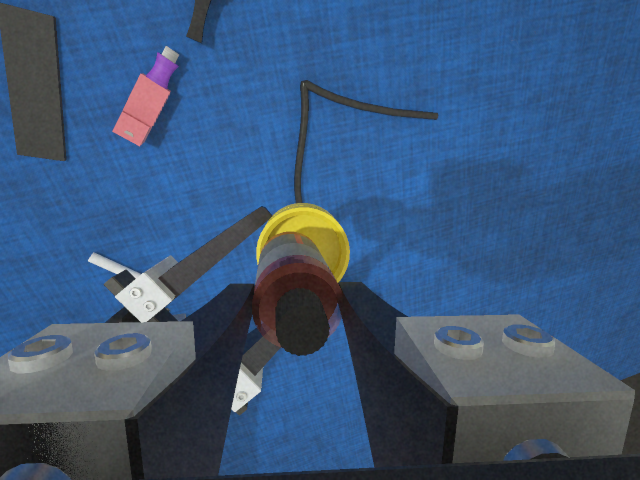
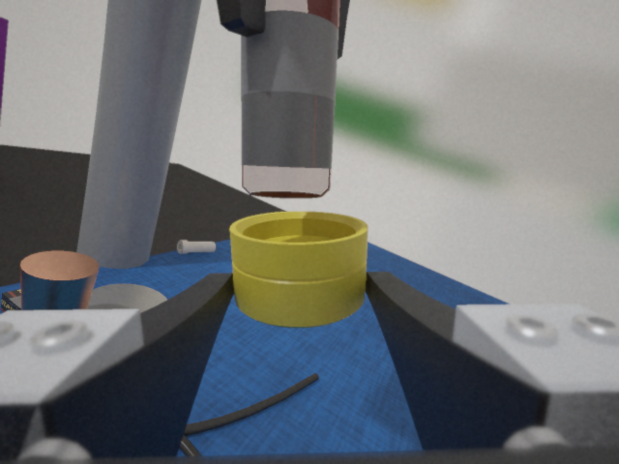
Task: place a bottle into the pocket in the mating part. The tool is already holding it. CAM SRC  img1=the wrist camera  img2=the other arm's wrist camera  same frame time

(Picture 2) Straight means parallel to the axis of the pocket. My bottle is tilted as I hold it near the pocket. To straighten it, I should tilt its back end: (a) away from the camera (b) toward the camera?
b
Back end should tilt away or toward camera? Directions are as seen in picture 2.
toward
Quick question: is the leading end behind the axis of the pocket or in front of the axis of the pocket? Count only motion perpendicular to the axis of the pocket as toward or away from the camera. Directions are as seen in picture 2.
In front
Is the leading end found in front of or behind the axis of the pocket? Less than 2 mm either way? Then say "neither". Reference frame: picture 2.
In front
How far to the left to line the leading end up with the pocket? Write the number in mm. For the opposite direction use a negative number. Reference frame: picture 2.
-3.8
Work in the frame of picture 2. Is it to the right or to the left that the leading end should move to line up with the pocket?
Right
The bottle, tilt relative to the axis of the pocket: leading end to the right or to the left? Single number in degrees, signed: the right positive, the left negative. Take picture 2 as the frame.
-2
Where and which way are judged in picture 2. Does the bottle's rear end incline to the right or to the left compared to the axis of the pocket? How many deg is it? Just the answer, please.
Right, 2 deg
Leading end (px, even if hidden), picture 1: [289, 260]
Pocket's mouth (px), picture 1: [303, 254]
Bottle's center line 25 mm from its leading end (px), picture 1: [293, 278]
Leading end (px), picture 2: [286, 194]
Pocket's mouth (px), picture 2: [299, 224]
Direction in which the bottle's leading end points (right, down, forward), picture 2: [-0.04, 0.98, 0.21]
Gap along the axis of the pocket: 9.9 mm
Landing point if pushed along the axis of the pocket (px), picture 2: [287, 228]
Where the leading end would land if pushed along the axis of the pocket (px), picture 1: [290, 254]
